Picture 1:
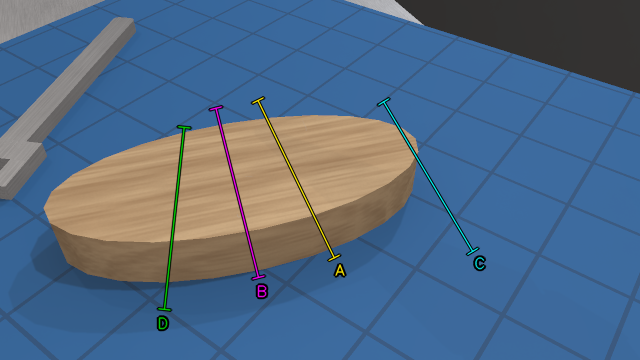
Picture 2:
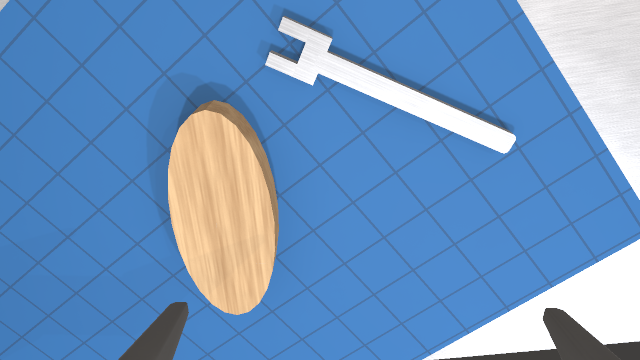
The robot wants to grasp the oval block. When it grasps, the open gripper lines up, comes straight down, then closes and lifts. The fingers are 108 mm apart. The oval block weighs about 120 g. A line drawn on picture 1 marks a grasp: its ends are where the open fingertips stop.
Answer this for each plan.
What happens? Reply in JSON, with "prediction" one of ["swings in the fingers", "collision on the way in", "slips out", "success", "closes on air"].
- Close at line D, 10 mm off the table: {"prediction": "slips out"}
